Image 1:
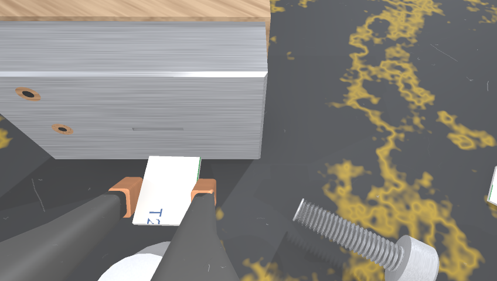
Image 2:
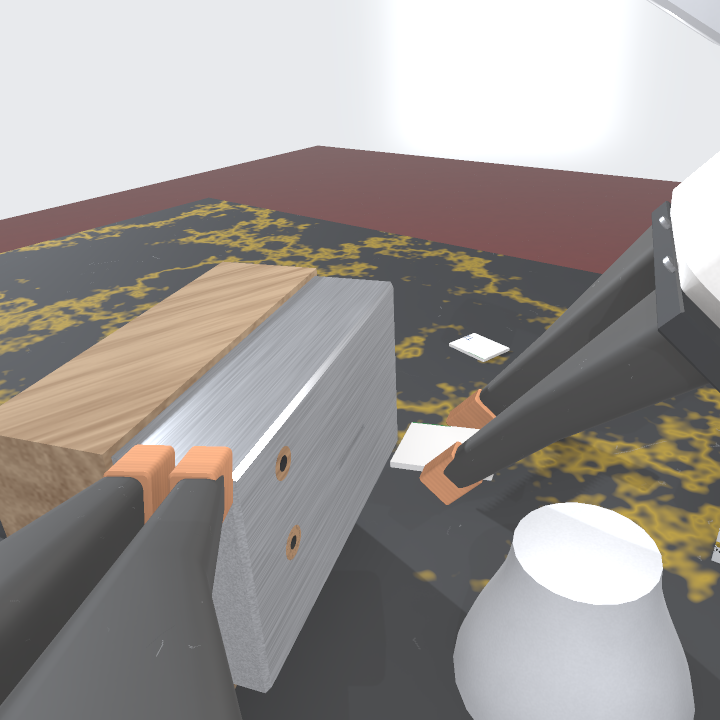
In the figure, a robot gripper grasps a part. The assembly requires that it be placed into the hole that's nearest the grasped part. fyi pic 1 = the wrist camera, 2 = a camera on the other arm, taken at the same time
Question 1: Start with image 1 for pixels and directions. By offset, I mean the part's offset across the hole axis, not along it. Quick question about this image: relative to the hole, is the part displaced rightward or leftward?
It's displaced rightward.

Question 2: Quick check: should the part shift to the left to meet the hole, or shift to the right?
It should shift to the left.

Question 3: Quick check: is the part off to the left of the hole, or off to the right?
It's off to the right.

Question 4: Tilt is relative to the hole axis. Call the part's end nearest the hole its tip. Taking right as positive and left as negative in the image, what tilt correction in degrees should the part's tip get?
-2.3°

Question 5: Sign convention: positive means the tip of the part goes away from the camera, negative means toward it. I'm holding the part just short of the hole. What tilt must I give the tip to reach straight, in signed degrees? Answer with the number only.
-2.6

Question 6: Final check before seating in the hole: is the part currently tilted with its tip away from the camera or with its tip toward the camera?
It is tilted with its tip 2.6° away from the camera.
